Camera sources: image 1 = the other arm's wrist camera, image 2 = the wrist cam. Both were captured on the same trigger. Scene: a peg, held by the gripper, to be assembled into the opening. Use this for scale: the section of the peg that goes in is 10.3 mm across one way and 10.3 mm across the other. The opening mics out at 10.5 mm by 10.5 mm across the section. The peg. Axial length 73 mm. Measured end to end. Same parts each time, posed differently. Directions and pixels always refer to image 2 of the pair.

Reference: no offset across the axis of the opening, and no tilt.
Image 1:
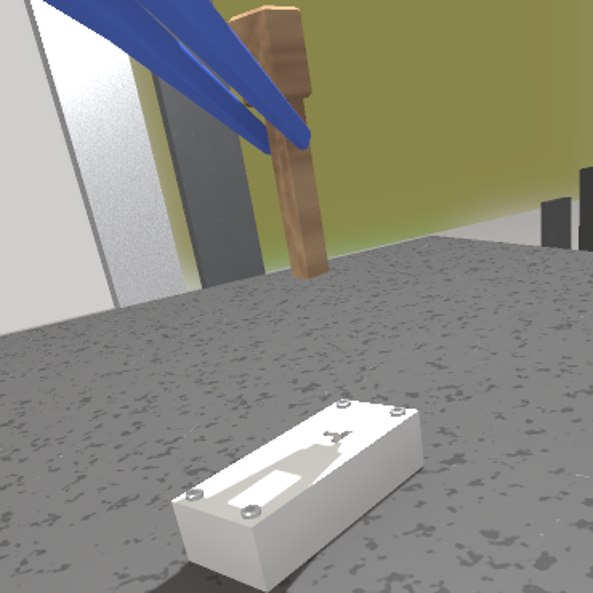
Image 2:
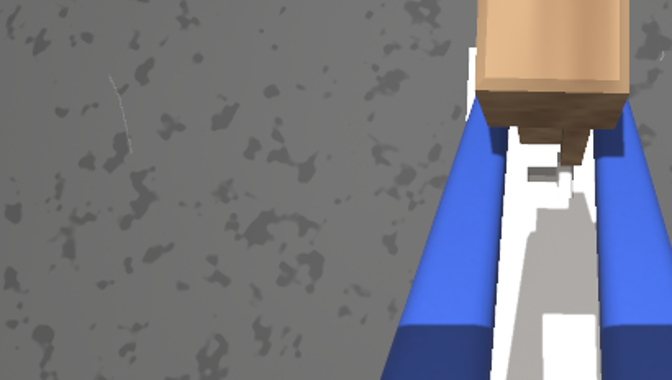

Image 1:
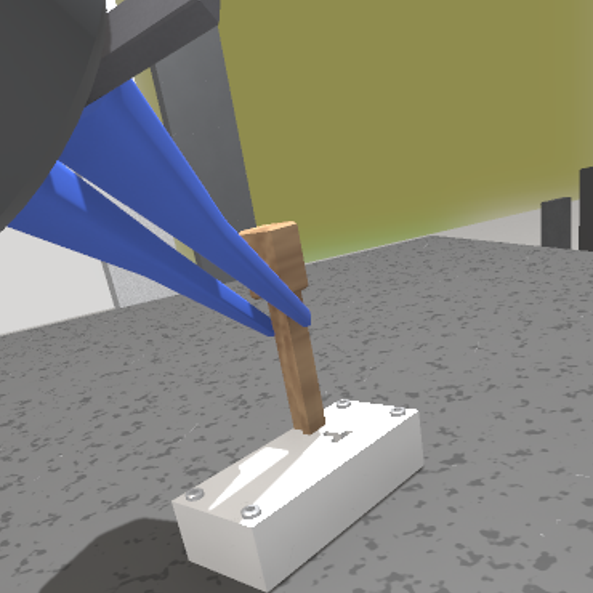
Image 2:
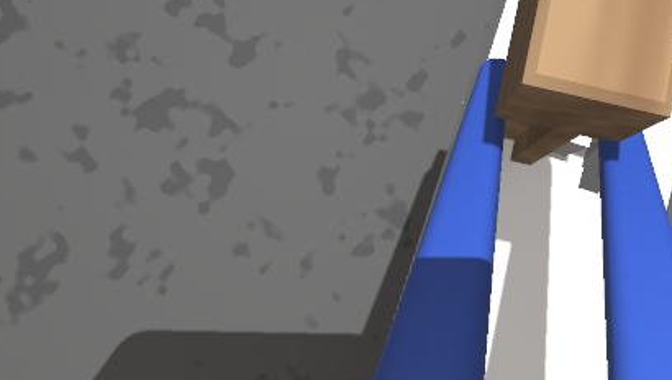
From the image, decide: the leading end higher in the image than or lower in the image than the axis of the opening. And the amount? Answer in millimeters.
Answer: Higher, 4.1 mm
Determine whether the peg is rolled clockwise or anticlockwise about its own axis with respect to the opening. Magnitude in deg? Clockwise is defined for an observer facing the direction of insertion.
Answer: Anticlockwise, 5.3 degrees
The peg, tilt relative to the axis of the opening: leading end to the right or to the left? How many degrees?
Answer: Right, 1.8 degrees
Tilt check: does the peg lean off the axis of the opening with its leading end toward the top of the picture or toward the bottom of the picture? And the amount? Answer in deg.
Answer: Down, 1.5 degrees

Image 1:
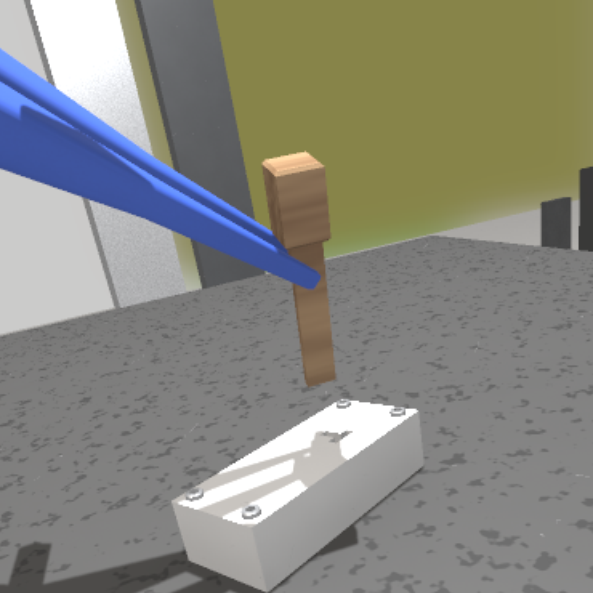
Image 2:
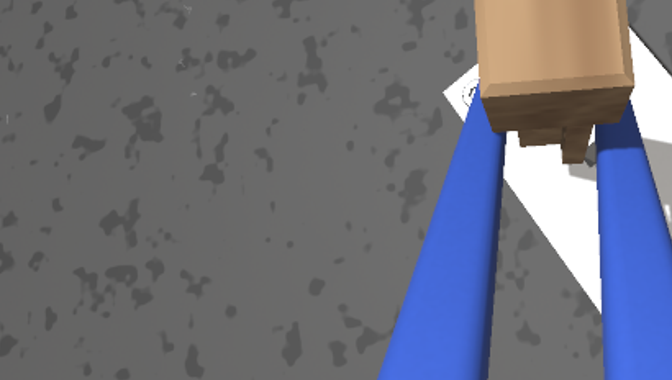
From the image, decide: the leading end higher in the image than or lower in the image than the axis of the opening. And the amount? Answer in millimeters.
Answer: Lower, 1.5 mm
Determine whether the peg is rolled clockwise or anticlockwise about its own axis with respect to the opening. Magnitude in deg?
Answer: Clockwise, 32.5 degrees
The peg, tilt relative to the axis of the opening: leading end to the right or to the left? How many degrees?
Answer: Left, 15.3 degrees

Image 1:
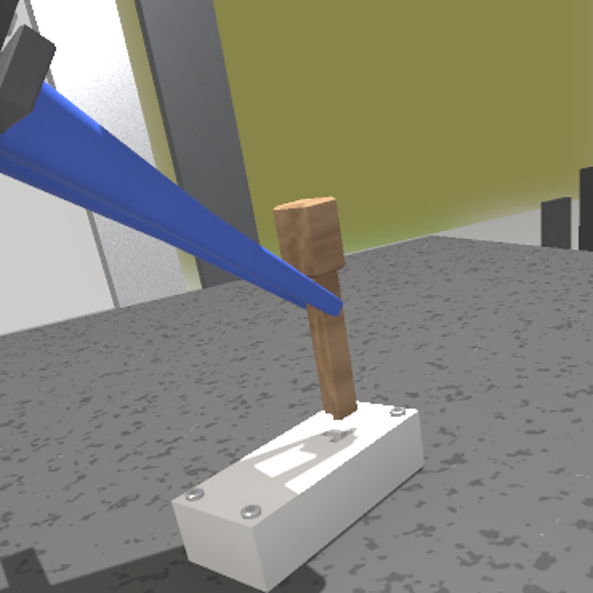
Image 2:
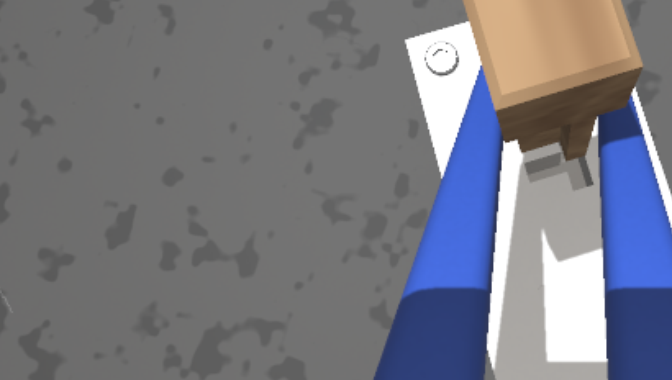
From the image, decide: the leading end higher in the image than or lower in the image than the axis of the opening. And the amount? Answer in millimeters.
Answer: Higher, 4.1 mm
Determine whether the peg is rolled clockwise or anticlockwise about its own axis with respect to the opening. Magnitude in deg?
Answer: Anticlockwise, 0.2 degrees
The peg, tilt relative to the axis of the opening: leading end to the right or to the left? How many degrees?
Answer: 0.0 degrees
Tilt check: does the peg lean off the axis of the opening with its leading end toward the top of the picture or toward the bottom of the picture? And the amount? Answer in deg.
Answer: 0.0 degrees
